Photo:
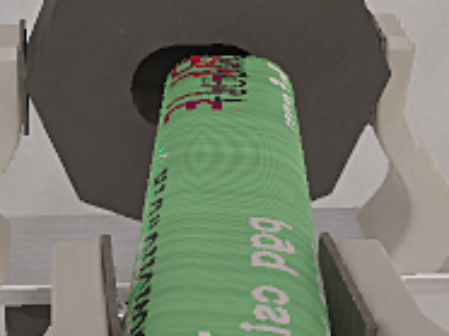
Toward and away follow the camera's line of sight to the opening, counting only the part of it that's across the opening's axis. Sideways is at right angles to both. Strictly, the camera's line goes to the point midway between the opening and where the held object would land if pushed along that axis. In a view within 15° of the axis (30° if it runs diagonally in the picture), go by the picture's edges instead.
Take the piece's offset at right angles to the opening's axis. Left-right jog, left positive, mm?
5 mm
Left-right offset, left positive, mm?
-5 mm
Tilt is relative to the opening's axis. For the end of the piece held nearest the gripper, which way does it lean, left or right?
left
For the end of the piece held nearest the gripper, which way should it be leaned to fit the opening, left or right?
right
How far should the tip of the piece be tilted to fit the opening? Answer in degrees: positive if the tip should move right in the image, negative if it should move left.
-9°
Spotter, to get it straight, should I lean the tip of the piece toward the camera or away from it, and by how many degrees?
Toward the camera, 4°
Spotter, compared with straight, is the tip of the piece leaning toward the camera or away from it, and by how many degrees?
Away from the camera, 4°
